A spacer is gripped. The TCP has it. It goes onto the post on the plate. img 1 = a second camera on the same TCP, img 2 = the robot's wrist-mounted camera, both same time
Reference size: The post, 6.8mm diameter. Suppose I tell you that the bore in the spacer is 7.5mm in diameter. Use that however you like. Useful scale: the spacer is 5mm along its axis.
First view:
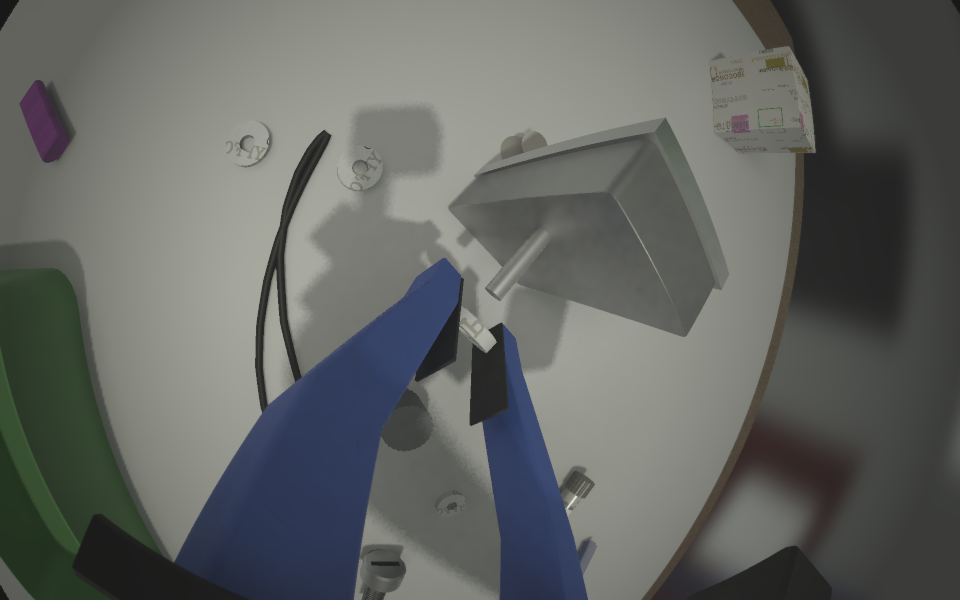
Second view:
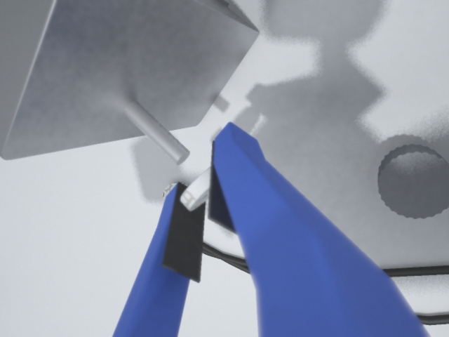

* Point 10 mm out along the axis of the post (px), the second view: (203, 177)
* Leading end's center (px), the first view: (472, 319)
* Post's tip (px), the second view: (183, 158)
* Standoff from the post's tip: 10.8 mm
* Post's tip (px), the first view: (492, 294)
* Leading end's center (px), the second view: (203, 179)
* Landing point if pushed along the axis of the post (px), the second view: (182, 158)
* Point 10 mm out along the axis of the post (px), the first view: (473, 317)

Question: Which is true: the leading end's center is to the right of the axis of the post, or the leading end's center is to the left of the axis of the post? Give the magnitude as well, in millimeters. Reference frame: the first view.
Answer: 0.3 mm right

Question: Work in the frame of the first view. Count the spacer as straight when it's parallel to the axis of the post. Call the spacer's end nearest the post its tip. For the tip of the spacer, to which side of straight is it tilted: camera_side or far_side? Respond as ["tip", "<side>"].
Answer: ["tip", "far_side"]
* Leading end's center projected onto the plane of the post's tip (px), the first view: (493, 294)

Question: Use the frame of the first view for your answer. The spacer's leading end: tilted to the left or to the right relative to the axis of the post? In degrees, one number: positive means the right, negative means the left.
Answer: 4

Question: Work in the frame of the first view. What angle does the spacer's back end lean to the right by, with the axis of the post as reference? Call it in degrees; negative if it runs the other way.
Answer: -4

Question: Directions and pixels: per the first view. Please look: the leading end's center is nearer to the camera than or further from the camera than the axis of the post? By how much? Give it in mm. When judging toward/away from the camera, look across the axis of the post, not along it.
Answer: 0.8 mm nearer
